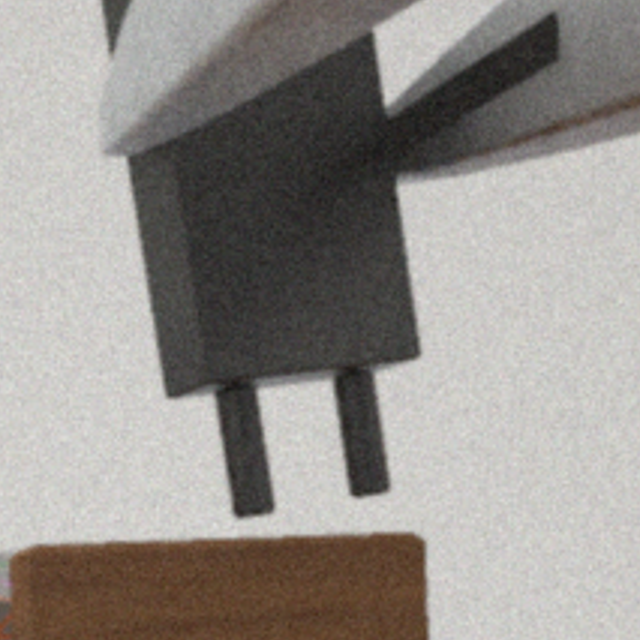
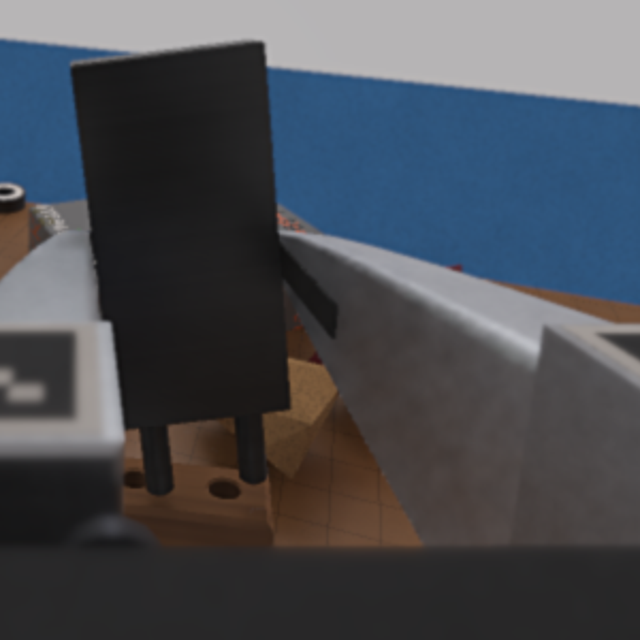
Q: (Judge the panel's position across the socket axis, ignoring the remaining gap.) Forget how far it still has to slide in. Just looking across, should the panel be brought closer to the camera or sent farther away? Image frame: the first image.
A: farther away
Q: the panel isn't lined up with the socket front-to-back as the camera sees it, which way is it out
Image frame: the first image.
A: forward, toward the camera
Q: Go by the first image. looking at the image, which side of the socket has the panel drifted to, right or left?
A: right
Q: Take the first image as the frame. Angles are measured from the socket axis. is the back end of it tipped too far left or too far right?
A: left
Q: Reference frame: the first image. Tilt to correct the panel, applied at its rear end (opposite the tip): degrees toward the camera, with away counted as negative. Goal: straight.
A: -4°
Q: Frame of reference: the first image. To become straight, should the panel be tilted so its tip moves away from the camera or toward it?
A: It should be tilted so its tip moves toward the camera.
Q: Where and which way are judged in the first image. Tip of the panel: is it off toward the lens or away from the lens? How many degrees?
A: Away from the lens, 4°
